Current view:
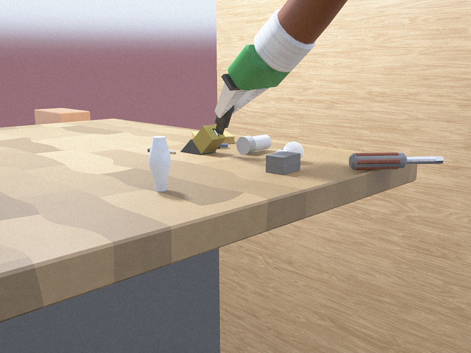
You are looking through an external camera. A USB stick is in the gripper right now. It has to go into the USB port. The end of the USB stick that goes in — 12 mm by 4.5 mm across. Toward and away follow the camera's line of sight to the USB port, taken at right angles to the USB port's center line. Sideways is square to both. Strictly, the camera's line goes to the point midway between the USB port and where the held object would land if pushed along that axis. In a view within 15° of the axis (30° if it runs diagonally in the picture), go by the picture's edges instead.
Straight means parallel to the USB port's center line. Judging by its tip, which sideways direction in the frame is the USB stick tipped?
Right

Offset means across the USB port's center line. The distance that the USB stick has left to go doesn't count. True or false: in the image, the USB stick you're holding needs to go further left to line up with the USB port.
True

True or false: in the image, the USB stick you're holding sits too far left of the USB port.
False

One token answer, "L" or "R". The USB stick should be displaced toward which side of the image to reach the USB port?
L
